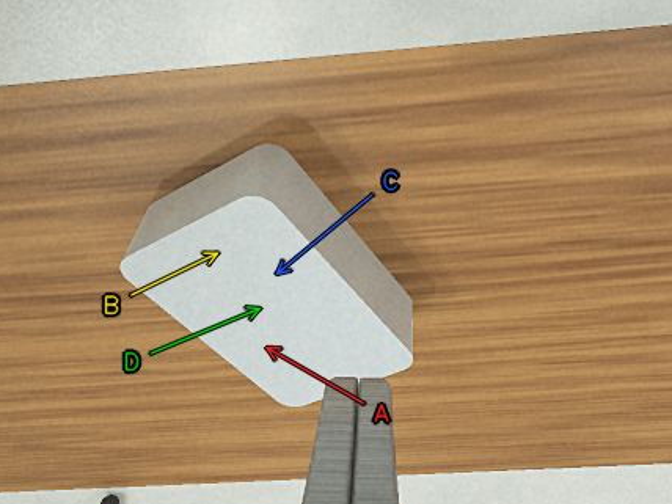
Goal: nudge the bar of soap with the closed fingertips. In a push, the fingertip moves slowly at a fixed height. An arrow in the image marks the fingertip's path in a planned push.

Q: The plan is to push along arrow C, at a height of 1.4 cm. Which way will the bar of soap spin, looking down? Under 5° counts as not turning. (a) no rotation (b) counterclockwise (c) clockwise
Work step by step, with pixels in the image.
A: The push goes from (372, 194) to (277, 273).
In the image, it goes mostly left.
The center of mass is at (282, 289). Projected to the push's height, it's at (281, 293).
The push's line passes above the center of mass.
Pushing left, above the center of mass, turns it counterclockwise.
Answer: b
